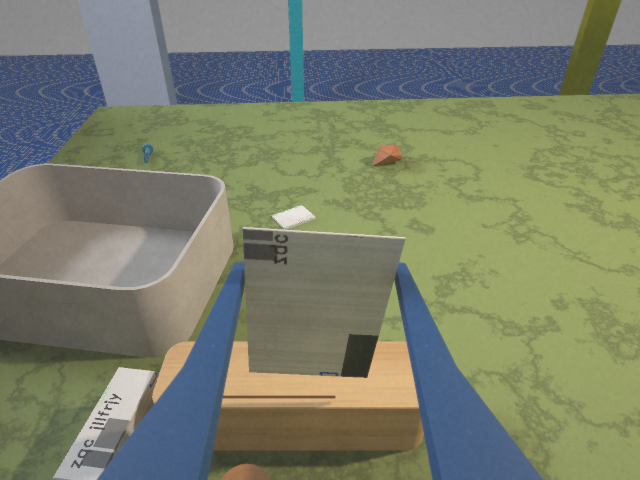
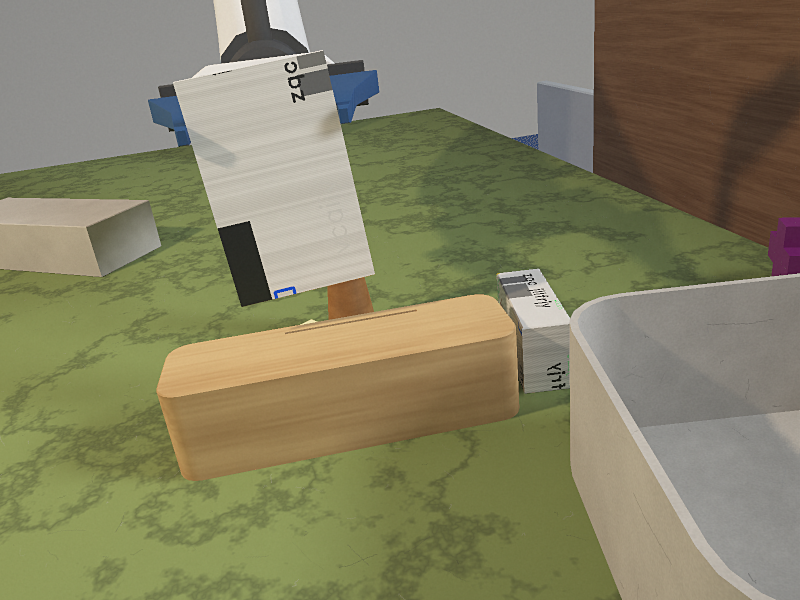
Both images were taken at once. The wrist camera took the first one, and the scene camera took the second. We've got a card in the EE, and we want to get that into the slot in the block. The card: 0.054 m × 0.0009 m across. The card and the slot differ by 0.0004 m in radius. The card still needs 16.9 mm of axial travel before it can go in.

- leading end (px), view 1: (308, 374)
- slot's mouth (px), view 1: (278, 396)
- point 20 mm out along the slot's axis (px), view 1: (275, 370)
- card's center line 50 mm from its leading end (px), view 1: (316, 303)
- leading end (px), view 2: (308, 290)
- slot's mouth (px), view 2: (351, 321)
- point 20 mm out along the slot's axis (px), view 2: (344, 276)
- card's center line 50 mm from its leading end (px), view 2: (275, 166)
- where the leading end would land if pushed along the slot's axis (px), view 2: (315, 328)
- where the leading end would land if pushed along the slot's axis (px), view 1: (309, 396)
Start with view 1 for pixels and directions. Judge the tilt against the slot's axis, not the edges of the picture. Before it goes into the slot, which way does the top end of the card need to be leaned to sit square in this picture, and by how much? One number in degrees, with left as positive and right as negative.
4.0°
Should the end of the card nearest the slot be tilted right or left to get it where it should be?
right
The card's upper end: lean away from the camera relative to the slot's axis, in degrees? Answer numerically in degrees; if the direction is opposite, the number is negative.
-5.9
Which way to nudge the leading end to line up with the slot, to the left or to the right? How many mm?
left, 14.8 mm
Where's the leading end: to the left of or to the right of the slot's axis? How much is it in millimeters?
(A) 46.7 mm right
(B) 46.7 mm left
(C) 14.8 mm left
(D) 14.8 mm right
D
